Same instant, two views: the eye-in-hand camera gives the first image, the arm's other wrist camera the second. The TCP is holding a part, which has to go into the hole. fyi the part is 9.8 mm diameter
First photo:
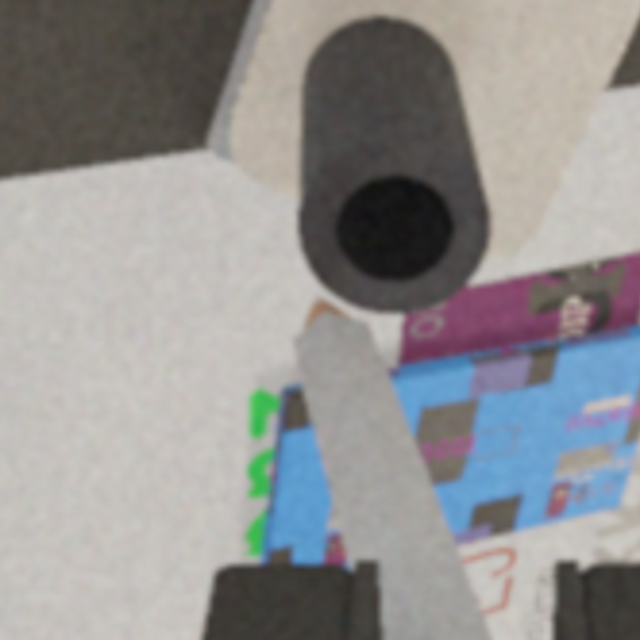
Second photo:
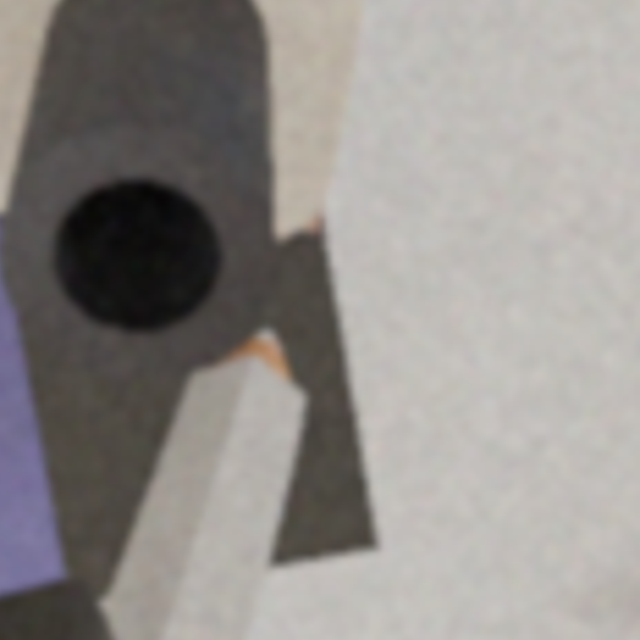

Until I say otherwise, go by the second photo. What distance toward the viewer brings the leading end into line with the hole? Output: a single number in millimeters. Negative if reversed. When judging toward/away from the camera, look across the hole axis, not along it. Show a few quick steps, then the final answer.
The second photo: leading end at x=267, y=337, hole at x=136, y=257
The first photo: leading end at x=317, y=299, hole at x=395, y=229
Let g be the gap along the axis, d the offset away from the second photo's camera, and s the offset to the right in the second photo
s ≈ 10.8 mm
In the second photo it looks 5.5 mm out along the axis: 0.42 g + 0.9 d - 0.07 s = 5.5
In the first photo it looks 7.2 mm out along the axis: 0.42 g - 0.31 d + 0.85 s = 7.2
Solving: g = 0.3 mm, d = 6.8 mm
=> +6.8

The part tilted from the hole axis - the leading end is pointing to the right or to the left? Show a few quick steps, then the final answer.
Leading end at x=267, y=337
30 mm back along its center line: x=218, y=497
If it were straight, that would be at x=272, y=535
The difference has a component of 56.0 px to the left
At about 14.43 px/mm, that's 56.0 / 14.43 = 3.9 mm
Its tail end leans asin(3.9 / 30) = 7° that way, so its leading end points to the right
=> Right

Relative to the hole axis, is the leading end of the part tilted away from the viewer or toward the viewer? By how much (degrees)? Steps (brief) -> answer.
If it were straight, the part would be seen about 27° from end-on
It's seen about 22° from end-on
Its tail end leans 27 - 22 = 5° toward the viewer, so its leading end points away from the viewer
=> Away, 5 degrees

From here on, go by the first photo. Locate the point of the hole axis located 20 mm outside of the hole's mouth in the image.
x=403, y=310

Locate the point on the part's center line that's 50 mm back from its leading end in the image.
x=383, y=503

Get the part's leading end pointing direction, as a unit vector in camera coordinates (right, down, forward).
[-0.20, -0.42, 0.89]

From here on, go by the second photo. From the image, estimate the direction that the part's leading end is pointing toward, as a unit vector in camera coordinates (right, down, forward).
[0.22, -0.43, 0.87]

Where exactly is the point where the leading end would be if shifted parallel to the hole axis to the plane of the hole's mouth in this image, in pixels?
x=267, y=336

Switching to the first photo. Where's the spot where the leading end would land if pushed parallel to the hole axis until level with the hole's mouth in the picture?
x=317, y=298
